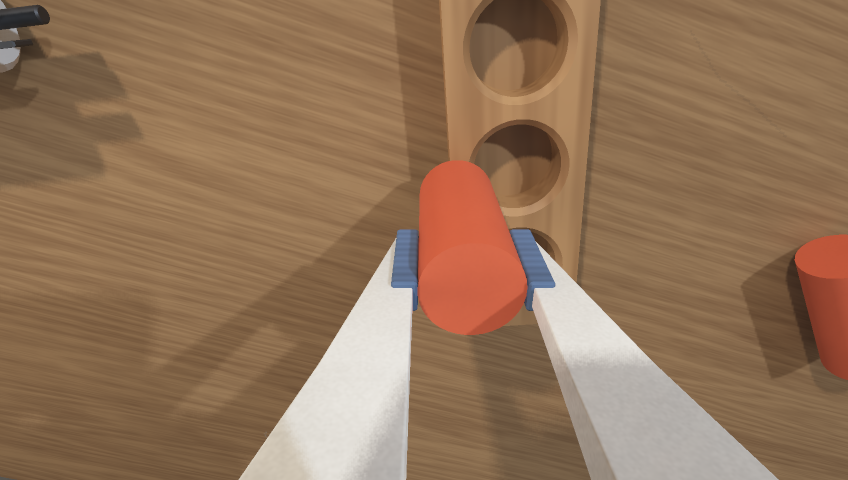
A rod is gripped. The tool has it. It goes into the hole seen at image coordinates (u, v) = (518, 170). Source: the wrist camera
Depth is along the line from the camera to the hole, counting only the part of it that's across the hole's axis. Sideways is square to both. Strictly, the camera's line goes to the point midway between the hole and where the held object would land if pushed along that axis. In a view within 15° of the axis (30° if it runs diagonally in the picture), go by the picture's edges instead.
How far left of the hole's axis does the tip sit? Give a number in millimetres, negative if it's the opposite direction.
20.7
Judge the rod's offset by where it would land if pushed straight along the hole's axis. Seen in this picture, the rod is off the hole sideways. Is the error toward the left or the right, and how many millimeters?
Toward the left, 20.7 mm
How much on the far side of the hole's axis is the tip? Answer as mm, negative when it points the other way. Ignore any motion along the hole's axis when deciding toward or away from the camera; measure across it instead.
0.7
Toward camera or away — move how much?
0.7 mm toward the camera.
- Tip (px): x=456, y=195
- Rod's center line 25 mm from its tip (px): x=461, y=230
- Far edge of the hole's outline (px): x=530, y=207
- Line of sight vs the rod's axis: 22°
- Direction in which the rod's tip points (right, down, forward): [0.00, -0.46, 0.89]
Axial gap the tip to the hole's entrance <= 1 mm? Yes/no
Yes
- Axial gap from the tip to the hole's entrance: 0.2 mm
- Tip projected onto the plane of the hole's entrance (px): x=456, y=195
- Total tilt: 0°
